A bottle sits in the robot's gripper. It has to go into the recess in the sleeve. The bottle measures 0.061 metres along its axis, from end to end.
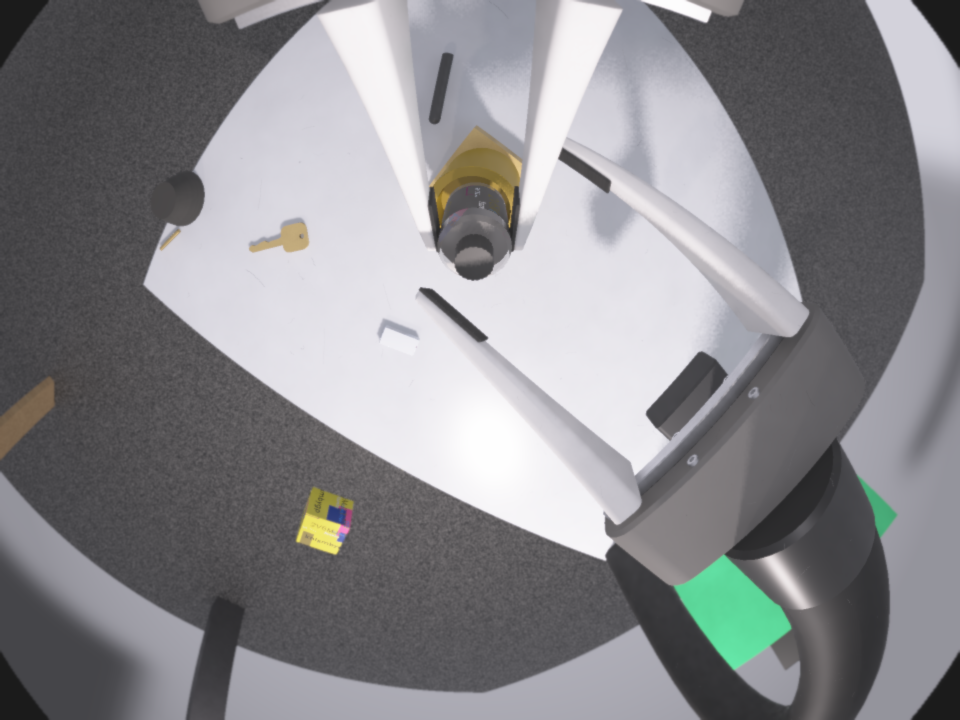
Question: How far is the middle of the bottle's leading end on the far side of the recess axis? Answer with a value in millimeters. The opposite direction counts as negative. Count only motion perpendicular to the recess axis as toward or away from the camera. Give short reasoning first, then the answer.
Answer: Leading end at x=475, y=208, recess at x=472, y=211
Gap along the axis ≈ 2.5 mm
Pushed straight in, it lands at x=476, y=207
Its miss has a component of 5.1 px toward the camera
Scale that way ≈ 1.62 px/mm
Offset = 5.1 / 1.62 = 3.1 mm
=> -3.1

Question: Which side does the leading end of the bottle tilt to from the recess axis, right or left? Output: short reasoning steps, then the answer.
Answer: Leading end at x=475, y=208
50 mm back along its center line: x=474, y=251
If it were straight, that would be at x=463, y=248
The difference has a component of 11.9 px right
At about 2.31 px/mm, that's 11.9 / 2.31 = 5.2 mm
Its rear end leans asin(5.2 / 50) = 6° that way, so its leading end points left
=> left

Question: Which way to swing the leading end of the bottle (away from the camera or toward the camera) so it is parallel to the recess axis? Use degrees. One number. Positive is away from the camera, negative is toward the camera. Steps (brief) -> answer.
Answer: If it were straight, the bottle would be seen about 21° from end-on
It's seen about 22° from end-on
Its rear end leans 22 - 21 = 1° away from the camera, so its leading end points toward the camera
=> 1

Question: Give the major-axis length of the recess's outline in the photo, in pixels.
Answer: 75

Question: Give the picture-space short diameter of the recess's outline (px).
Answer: 68

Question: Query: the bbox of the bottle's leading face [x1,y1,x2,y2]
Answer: [449, 184, 501, 231]

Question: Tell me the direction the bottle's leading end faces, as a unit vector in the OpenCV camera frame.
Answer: [0.00, -0.73, 0.68]

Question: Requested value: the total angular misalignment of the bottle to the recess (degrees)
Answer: 6

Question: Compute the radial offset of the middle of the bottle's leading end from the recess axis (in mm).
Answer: 3.3
